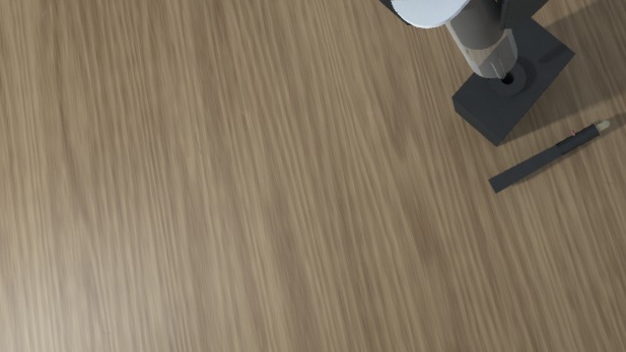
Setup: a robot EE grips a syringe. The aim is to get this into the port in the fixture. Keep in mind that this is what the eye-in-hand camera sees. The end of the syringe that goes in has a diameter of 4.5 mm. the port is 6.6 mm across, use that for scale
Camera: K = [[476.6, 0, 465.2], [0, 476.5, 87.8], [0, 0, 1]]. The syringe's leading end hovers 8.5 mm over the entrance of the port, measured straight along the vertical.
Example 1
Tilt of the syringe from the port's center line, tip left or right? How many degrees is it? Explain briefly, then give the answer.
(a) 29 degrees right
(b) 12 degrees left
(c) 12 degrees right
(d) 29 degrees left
Tip at (501, 75)
50 mm back along its center line: (480, 27)
If it were straight, that would be at (510, 44)
The difference has a component of 29.3 px left
At about 2.81 px/mm, that's 29.3 / 2.81 = 10.4 mm
Its rear end leans asin(10.4 / 50) = 12° that way, so its tip points right
Final answer: c

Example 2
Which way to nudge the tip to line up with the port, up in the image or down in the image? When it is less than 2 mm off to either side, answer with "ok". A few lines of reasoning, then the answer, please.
Tip at (501, 75), port at (507, 77)
Gap along the axis ≈ 8.5 mm
Pushed straight in, it lands at (500, 79)
Its miss has a component of 1.2 px down in the image
Scale that way ≈ 2.06 px/mm
Offset = 1.2 / 2.06 = 0.6 mm
Final answer: ok

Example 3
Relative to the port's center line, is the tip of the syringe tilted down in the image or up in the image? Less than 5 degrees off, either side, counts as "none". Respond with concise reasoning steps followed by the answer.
Tip at (501, 75)
50 mm back along its center line: (480, 27)
If it were straight, that would be at (510, 44)
The difference has a component of 18.4 px up in the image
At about 2.7 px/mm, that's 18.4 / 2.7 = 6.8 mm
Its rear end leans asin(6.8 / 50) = 8° that way, so its tip points down in the image
Final answer: down

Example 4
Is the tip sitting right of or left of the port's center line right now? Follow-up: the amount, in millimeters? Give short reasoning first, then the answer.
Tip at (501, 75), port at (507, 77)
Gap along the axis ≈ 8.5 mm
Pushed straight in, it lands at (500, 79)
Its miss has a component of 6.8 px left
Scale that way ≈ 2.11 px/mm
Offset = 6.8 / 2.11 = 3.2 mm
Final answer: 3.2 mm left
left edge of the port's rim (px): (500, 77)
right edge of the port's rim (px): (514, 77)
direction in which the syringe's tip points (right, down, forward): [0.22, 0.32, 0.92]
